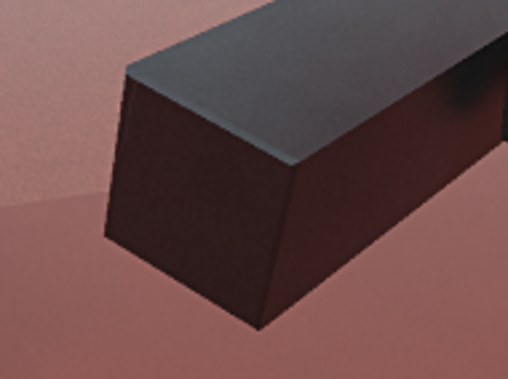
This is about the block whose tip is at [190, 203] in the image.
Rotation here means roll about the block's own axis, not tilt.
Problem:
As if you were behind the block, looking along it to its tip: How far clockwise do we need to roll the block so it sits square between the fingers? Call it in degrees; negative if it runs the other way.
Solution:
+13.1
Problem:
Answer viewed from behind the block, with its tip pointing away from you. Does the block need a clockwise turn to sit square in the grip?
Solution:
Yes
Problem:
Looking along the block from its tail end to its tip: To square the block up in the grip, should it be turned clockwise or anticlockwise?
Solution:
Clockwise
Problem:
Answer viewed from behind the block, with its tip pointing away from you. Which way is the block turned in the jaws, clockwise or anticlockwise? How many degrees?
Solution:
Anticlockwise, 13.1 deg
